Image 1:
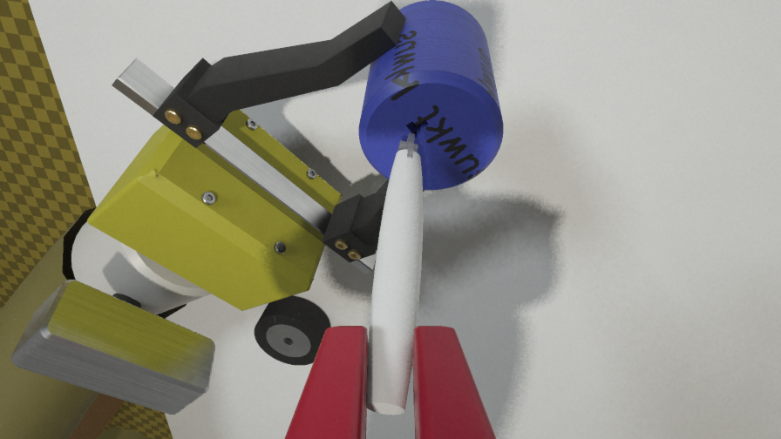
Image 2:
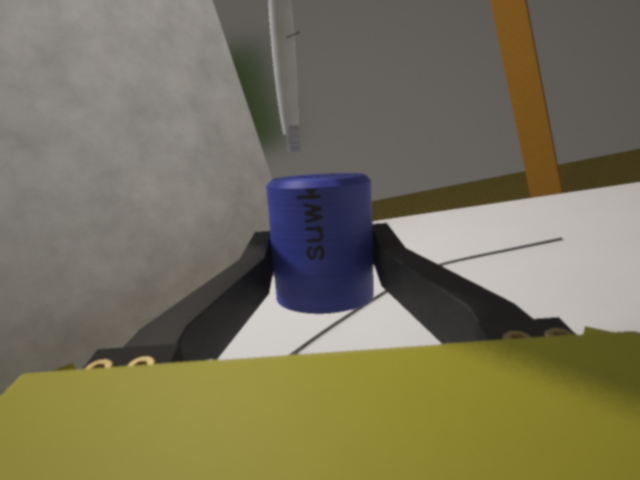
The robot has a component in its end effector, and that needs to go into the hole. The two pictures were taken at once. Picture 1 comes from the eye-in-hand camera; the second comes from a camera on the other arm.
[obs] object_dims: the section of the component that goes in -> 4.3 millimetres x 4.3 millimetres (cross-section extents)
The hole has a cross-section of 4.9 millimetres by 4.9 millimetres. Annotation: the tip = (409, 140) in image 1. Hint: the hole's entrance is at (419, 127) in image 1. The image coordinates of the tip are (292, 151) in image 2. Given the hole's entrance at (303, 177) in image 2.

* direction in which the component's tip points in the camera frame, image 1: [0.08, -0.72, 0.69]
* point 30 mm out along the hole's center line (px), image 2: (297, 88)
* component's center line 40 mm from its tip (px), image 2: (281, 25)
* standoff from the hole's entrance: 9.1 mm
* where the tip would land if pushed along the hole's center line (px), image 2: (294, 177)
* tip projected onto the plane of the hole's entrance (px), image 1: (410, 118)

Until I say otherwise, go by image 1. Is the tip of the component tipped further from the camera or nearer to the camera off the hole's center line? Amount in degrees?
0°

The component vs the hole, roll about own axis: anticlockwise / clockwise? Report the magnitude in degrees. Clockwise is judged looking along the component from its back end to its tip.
anticlockwise, 40°

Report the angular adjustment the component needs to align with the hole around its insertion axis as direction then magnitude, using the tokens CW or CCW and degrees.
CW 40

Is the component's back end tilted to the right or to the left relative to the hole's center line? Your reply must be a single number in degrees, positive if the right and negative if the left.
-1

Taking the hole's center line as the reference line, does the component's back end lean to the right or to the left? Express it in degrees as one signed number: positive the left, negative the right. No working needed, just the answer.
1

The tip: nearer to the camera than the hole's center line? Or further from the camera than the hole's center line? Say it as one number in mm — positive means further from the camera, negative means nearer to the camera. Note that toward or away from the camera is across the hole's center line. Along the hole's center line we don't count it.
-2.6
